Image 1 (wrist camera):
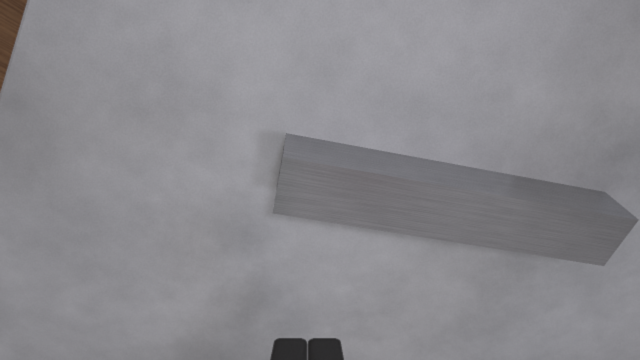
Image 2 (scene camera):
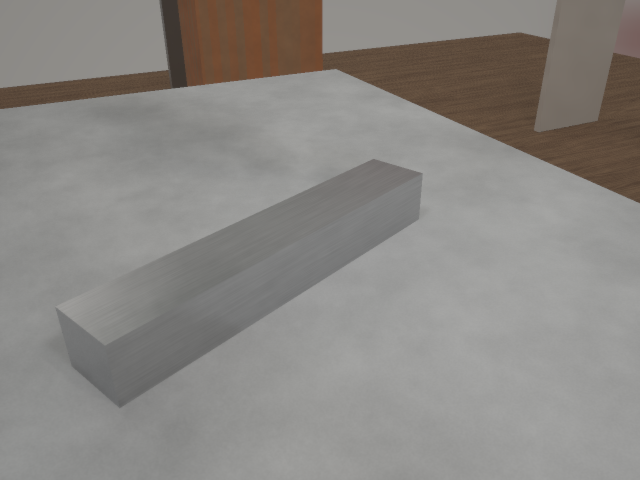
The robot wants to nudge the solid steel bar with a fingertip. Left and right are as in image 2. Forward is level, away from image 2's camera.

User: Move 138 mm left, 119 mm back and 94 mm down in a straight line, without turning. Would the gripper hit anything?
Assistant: No.
